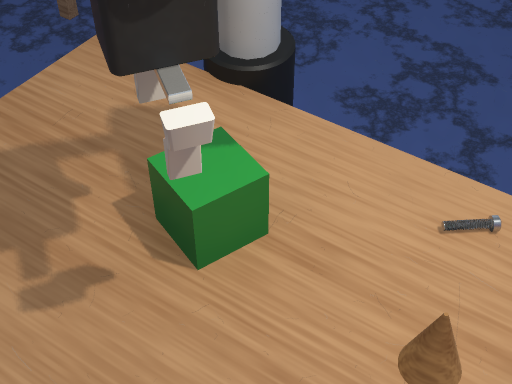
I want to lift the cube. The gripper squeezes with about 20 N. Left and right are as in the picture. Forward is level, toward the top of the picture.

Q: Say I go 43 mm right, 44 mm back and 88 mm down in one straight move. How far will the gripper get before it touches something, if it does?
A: About 73 mm
